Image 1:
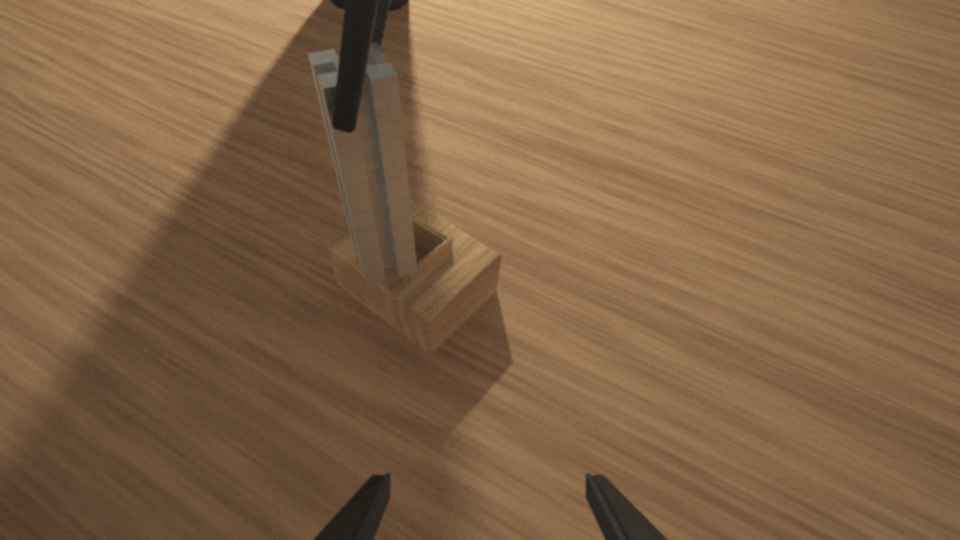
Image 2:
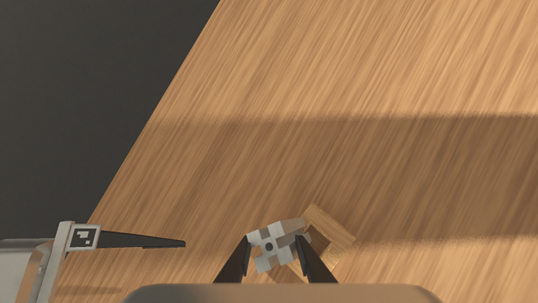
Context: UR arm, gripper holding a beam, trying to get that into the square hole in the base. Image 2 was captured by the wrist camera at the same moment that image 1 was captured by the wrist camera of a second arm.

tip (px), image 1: [385, 260]
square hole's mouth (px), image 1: [407, 240]
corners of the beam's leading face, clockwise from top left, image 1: [353, 249], [402, 236], [417, 271], [366, 286]
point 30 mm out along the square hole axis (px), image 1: [405, 183]
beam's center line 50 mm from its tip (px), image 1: [367, 155]
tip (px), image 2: [296, 232]
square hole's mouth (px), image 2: [312, 243]
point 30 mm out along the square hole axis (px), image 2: [308, 250]
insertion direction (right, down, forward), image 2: [0.29, 0.22, 0.93]
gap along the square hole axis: 2.2 mm
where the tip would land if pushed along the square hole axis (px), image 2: [296, 232]
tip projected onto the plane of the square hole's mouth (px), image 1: [385, 264]

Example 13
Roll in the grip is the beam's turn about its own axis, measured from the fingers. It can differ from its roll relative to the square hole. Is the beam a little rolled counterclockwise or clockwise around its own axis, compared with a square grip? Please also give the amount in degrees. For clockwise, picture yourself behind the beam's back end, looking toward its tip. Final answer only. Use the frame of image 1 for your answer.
counterclockwise, 21 deg

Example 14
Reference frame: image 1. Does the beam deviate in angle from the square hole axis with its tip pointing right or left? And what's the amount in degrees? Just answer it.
right, 2 deg

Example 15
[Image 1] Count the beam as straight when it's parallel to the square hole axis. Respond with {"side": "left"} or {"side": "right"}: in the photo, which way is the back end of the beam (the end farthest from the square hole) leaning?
{"side": "left"}

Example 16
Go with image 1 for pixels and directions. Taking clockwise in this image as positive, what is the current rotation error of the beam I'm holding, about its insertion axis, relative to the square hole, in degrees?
+29°

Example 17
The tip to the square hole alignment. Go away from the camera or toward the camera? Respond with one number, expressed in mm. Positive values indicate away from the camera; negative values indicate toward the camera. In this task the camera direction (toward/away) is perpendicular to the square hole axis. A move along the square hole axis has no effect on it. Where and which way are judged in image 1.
+12.3

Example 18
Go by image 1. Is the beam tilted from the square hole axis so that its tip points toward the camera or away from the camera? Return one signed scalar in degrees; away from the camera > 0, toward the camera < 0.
-1
